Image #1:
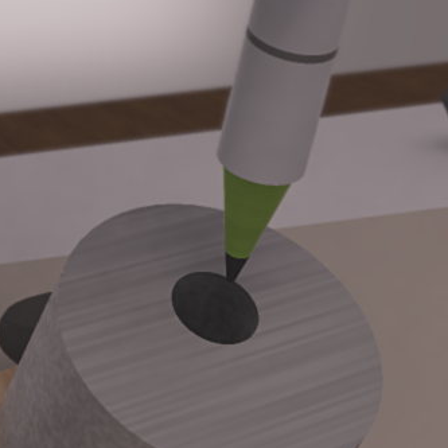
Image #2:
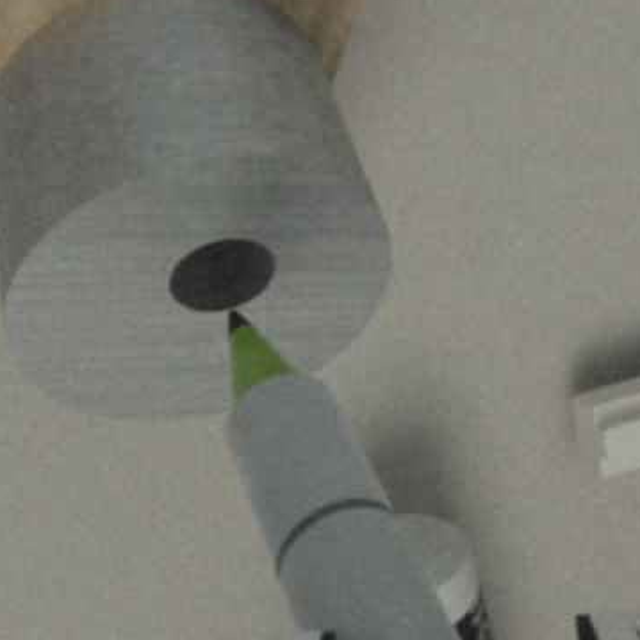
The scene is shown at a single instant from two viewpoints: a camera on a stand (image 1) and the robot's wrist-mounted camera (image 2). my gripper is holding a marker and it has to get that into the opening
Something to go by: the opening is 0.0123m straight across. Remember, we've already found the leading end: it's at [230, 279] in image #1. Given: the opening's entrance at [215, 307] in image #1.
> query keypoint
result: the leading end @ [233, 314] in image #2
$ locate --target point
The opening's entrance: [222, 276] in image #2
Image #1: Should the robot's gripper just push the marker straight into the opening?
Not yet. Tilt the marker's back end 12.1 deg right and 8.9 deg to the near side, pivoting on its leading end. Then slide it straight in.
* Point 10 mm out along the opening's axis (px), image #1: [242, 257]
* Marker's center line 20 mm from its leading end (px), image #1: [264, 148]
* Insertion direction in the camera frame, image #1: [-0.39, 0.74, 0.55]
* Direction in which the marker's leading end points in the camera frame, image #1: [-0.23, 0.88, 0.41]
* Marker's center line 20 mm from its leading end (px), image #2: [286, 433]
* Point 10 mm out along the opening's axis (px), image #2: [241, 346]
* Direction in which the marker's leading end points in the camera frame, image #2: [-0.33, -0.41, 0.85]
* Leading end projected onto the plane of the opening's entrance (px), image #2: [223, 276]
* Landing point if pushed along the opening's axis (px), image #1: [215, 307]
